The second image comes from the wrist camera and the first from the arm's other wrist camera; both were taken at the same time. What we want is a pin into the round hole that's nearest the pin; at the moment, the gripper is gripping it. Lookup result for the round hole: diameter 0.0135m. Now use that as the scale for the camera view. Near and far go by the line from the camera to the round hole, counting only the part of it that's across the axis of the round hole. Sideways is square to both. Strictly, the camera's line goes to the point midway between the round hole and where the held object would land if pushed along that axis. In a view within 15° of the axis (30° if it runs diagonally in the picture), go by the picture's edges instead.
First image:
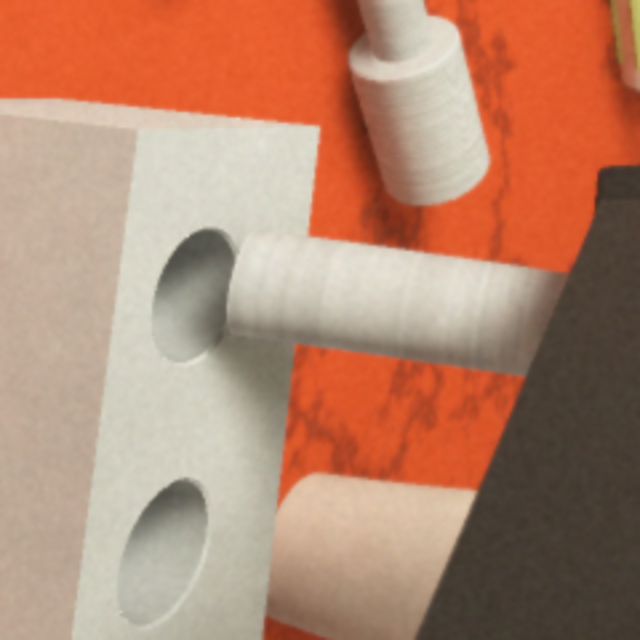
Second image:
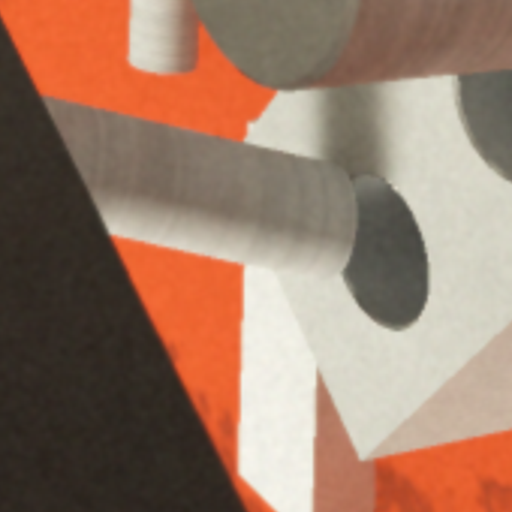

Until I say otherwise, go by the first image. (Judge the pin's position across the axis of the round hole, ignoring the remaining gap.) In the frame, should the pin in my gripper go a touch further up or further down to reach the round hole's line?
down
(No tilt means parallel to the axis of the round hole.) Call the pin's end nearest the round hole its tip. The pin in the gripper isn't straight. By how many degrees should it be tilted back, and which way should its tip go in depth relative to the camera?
18°, tip away from the camera
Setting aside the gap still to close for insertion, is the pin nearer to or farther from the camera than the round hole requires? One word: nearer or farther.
farther
